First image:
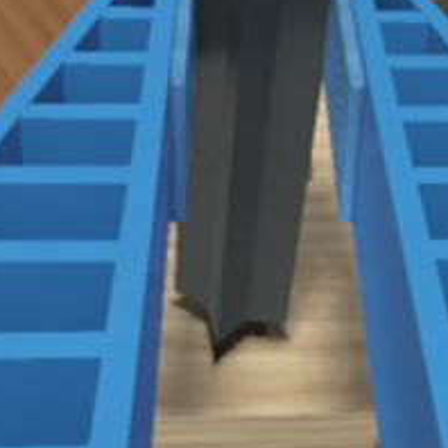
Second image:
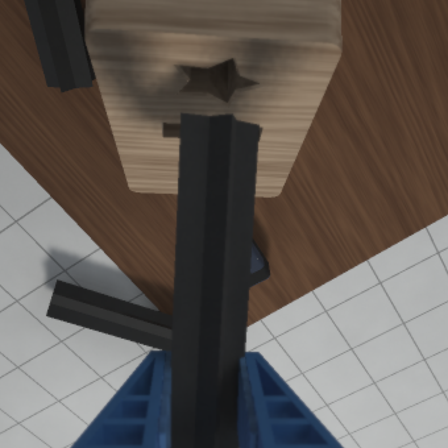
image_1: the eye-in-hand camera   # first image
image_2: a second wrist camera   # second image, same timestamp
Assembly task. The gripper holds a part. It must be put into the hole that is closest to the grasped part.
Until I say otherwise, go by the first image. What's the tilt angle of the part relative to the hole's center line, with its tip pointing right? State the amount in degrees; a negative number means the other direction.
-1.4
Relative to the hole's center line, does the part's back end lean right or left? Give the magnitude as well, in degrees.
1.4 degrees right
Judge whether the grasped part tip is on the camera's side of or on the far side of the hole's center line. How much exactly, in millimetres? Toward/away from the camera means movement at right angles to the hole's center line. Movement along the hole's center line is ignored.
2 mm to the camera's side
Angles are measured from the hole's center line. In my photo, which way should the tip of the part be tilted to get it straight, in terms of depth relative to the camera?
Away from the camera
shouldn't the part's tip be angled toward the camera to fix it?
no
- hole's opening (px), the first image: [235, 301]
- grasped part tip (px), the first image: [235, 291]
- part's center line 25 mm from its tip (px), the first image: [245, 195]
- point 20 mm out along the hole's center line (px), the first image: [238, 258]
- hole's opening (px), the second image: [215, 83]
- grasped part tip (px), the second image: [216, 121]
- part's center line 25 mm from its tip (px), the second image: [211, 232]
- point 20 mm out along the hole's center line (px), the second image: [215, 167]
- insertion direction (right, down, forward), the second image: [0.00, -1.00, 0.07]
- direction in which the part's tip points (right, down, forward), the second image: [0.06, -0.98, -0.18]
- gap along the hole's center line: 10 mm
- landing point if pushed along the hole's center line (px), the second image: [216, 79]
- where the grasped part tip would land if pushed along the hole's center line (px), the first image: [234, 311]
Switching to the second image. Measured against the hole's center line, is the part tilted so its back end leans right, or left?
left
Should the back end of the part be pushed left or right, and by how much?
Right, 2.5°
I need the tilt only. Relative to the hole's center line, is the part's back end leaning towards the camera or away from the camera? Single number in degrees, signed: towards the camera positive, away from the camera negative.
-14.3
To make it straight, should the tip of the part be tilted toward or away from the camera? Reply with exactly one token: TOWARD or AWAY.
AWAY
